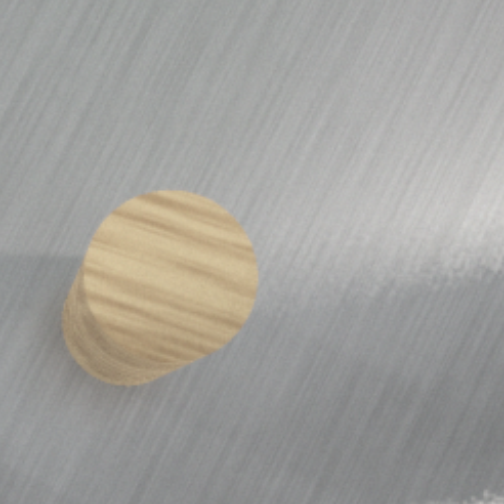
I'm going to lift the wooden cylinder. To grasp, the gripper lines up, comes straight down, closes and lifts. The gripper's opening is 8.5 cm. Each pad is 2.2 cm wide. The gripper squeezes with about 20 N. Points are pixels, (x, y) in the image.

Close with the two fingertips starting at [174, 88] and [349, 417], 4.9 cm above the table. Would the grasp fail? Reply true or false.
true
